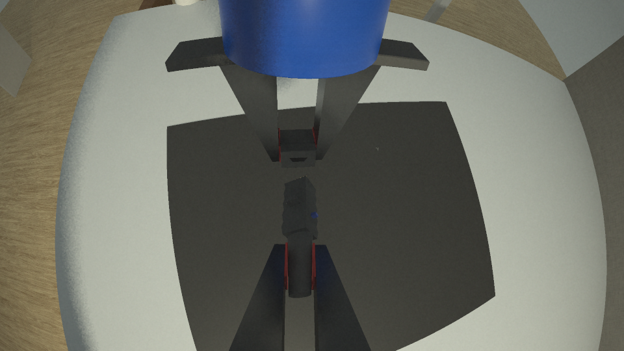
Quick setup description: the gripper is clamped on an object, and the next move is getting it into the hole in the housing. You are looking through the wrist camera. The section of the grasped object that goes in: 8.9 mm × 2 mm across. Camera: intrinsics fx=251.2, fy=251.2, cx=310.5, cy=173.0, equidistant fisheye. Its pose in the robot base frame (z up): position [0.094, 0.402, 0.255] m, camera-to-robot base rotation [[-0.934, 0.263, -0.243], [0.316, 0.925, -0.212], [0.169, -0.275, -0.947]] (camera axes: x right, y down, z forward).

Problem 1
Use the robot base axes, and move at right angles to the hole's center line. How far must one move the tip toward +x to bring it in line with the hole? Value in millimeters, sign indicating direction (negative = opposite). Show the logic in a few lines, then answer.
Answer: Move to the right ≈ 0.1 mm, along [-0.97, 0.19, 0.16]
Move further from the camera ≈ -1.9 mm, along [-0.04, 0.53, -0.85]
x: 0.1 × -0.97 + -1.9 × -0.04 = 0.0 mm
Answer: 0.0
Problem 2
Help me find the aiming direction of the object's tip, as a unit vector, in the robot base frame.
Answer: [-0.34, -0.80, -0.50]
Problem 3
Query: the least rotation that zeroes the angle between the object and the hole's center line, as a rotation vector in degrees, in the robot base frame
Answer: [-1, -3, 5]
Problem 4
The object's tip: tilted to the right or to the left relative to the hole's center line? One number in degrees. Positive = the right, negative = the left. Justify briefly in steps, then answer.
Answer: Tip at [300, 178]
50 mm back along its center line: [299, 260]
If it were straight, that would be at [310, 259]
The difference has a component of 10.8 px to the left
At about 2.3 px/mm, that's 10.8 / 2.3 = 4.7 mm
Its back end leans asin(4.7 / 50) = 5° that way, so its tip points to the right
Answer: 5
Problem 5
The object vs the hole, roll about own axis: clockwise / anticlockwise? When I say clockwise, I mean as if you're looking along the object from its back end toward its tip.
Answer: anticlockwise
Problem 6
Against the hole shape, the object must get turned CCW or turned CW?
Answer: CW
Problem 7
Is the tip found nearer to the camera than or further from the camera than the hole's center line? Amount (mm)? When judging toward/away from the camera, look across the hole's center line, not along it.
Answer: 1.9 mm further
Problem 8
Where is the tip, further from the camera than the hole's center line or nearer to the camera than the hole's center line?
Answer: further
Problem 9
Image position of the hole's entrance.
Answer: [298, 159]
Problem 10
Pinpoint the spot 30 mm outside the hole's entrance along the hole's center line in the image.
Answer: [303, 198]
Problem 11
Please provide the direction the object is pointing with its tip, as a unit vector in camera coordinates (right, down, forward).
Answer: [-0.02, -0.69, 0.72]
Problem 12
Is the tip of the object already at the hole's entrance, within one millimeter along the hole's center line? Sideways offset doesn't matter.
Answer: no
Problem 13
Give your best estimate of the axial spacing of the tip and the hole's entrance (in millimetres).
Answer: 14.2
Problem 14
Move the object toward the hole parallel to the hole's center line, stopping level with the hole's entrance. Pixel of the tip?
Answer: [298, 162]
